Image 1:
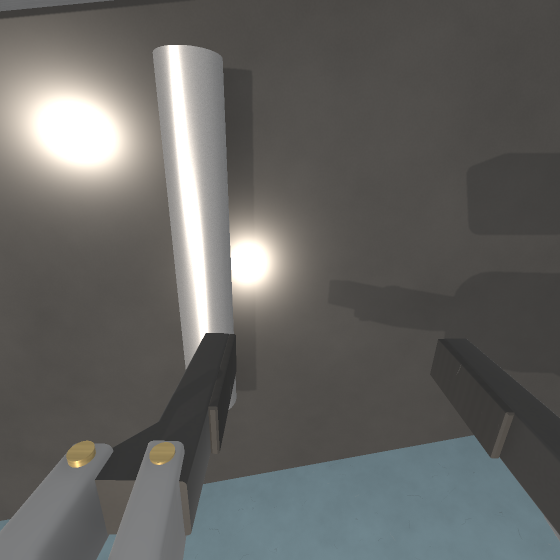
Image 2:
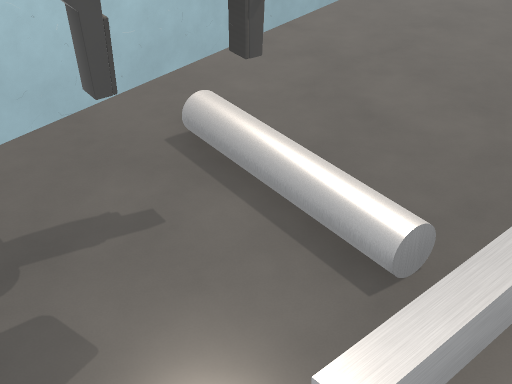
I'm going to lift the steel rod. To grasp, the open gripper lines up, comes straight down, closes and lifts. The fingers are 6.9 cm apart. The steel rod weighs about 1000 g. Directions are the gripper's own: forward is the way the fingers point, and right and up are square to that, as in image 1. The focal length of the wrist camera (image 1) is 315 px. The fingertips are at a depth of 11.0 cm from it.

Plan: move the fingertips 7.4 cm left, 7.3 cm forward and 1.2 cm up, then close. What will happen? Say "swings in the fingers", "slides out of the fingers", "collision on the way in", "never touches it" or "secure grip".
secure grip
